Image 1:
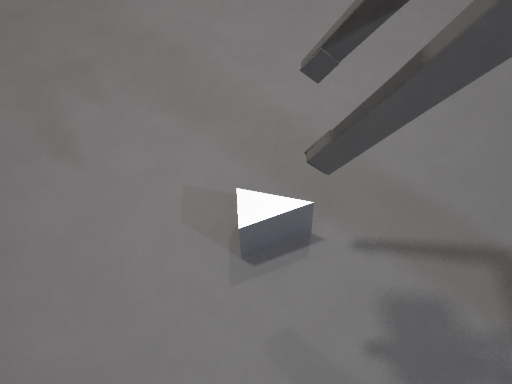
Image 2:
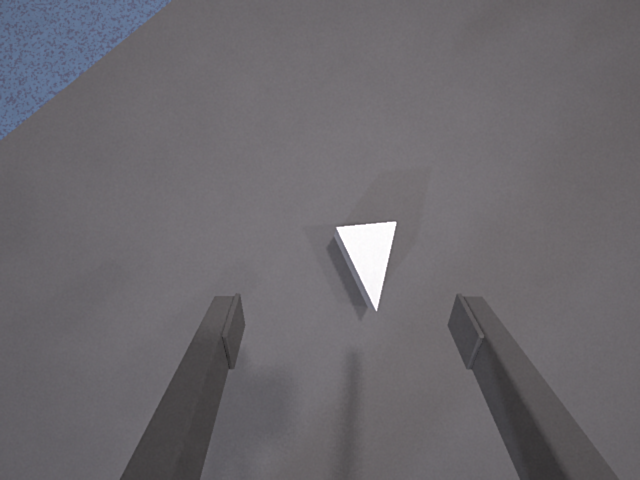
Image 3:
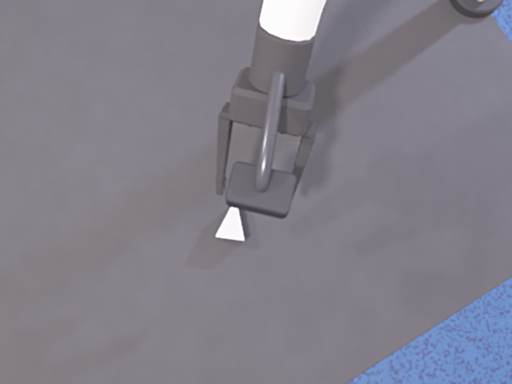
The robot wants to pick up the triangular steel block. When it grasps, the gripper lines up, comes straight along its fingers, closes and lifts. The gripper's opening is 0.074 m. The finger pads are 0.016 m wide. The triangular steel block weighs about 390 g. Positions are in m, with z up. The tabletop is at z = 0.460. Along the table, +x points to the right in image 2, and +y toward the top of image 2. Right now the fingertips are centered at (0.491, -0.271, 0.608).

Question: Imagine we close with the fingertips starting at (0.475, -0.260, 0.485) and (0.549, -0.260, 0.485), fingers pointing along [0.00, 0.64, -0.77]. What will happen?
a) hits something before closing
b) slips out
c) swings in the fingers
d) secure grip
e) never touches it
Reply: d
